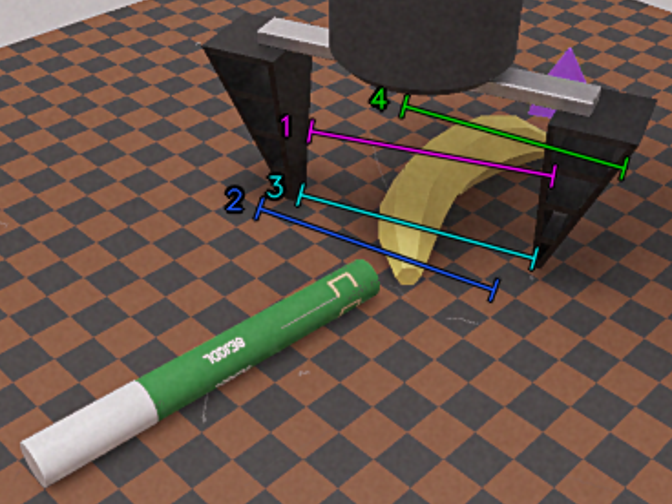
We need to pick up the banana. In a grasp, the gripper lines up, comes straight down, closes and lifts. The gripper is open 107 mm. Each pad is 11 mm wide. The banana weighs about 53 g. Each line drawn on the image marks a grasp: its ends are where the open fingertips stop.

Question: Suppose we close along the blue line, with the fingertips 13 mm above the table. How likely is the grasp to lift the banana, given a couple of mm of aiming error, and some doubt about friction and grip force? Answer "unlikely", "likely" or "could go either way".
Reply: unlikely
